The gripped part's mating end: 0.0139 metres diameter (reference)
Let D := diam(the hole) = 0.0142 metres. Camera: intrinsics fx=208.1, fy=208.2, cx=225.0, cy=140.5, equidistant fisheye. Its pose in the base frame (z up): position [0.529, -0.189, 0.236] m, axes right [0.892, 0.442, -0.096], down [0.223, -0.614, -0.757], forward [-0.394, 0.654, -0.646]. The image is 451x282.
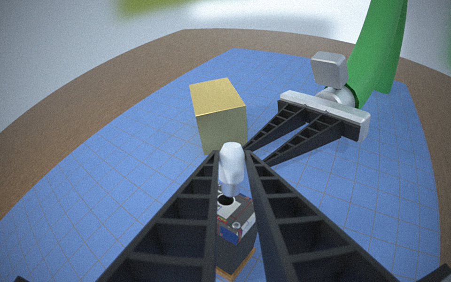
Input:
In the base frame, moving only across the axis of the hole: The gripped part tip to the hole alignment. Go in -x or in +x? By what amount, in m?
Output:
-x, 0.0078 m
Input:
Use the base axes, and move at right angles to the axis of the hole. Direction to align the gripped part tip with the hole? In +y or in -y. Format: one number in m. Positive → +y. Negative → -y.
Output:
+0.0091
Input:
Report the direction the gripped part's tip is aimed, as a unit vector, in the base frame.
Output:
[0.07, -0.37, -0.93]
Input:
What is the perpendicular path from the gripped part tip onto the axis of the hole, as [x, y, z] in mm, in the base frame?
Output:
[-7.8, 9.1, -1.9]
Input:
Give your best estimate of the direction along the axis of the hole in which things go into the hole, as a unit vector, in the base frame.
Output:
[-0.04, -0.24, -0.97]
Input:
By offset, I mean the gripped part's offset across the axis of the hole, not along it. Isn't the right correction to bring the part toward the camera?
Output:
No
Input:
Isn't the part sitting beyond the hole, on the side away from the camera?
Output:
No
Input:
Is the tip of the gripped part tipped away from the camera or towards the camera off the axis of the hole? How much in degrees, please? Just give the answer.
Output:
Towards, 9.5°
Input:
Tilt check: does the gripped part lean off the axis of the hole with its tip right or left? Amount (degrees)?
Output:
Right, 2.7°
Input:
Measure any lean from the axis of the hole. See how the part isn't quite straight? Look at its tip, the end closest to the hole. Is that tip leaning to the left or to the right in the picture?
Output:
Right
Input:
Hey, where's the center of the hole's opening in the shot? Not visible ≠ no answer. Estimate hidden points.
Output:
[225, 199]
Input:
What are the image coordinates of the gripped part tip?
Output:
[230, 193]
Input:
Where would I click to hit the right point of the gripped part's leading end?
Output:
[237, 193]
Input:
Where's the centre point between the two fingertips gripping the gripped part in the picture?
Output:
[231, 153]
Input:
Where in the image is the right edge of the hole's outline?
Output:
[233, 200]
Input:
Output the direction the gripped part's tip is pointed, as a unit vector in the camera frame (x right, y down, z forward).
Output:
[-0.01, 0.94, 0.33]
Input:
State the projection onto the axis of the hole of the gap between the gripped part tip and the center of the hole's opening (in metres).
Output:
0.0188 m
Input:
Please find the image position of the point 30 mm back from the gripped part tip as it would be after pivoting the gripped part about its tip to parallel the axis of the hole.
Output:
[233, 161]
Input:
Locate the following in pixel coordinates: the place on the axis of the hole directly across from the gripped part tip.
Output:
[226, 183]
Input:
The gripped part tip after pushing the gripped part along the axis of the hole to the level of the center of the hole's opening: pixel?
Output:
[229, 210]
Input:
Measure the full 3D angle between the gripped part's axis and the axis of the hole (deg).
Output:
9.9°
